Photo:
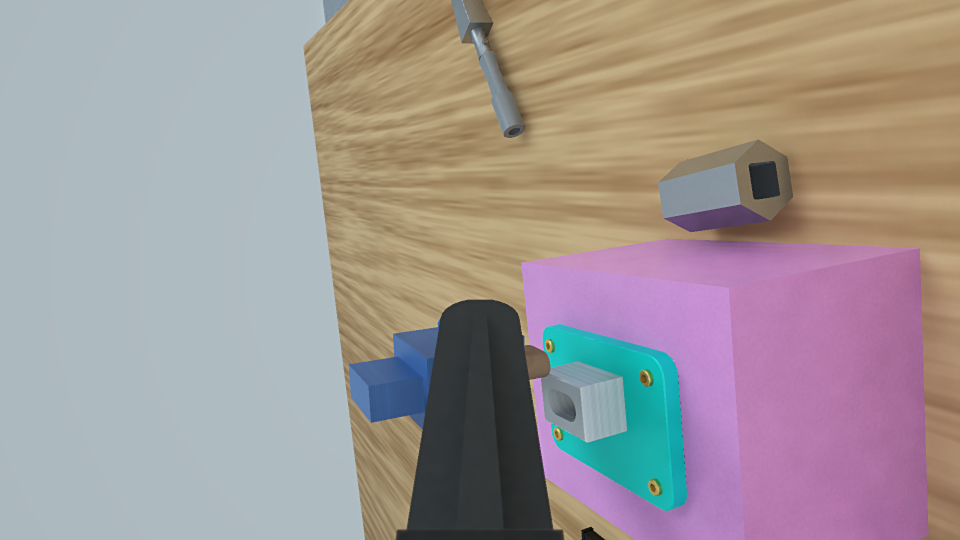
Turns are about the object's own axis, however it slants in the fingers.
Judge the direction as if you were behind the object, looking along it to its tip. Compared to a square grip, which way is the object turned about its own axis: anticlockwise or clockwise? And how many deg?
17° anticlockwise
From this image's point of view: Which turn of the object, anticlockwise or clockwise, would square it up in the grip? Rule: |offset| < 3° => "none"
clockwise
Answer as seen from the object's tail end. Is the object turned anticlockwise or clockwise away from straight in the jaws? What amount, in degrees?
17° anticlockwise
